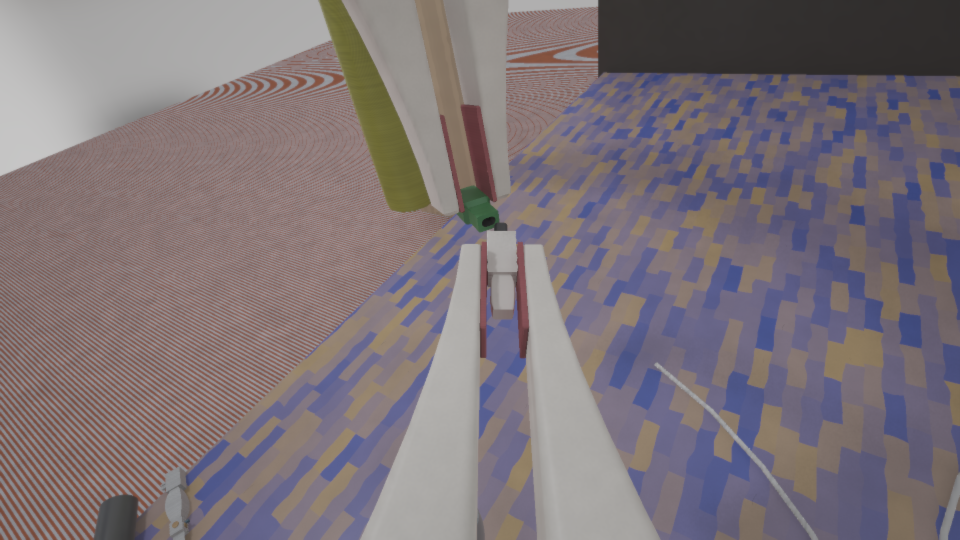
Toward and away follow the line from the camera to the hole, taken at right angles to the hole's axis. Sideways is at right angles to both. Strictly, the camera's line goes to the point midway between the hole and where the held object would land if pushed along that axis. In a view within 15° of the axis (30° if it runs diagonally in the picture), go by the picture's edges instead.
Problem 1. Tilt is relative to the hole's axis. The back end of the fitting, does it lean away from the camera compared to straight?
No
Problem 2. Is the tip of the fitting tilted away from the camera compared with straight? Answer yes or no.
yes
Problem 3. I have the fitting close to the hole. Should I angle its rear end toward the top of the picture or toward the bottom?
Top
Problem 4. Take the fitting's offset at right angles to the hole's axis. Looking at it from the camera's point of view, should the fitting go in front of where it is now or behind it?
front
